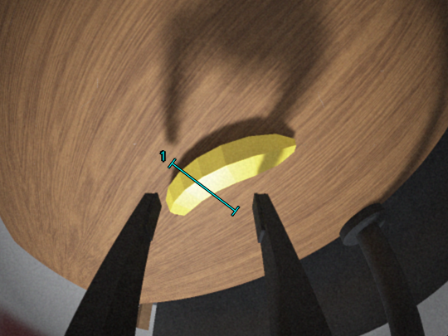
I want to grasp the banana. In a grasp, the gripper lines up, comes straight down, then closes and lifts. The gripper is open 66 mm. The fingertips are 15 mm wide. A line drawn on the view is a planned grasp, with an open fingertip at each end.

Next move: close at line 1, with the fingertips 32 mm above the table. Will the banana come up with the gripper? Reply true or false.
false
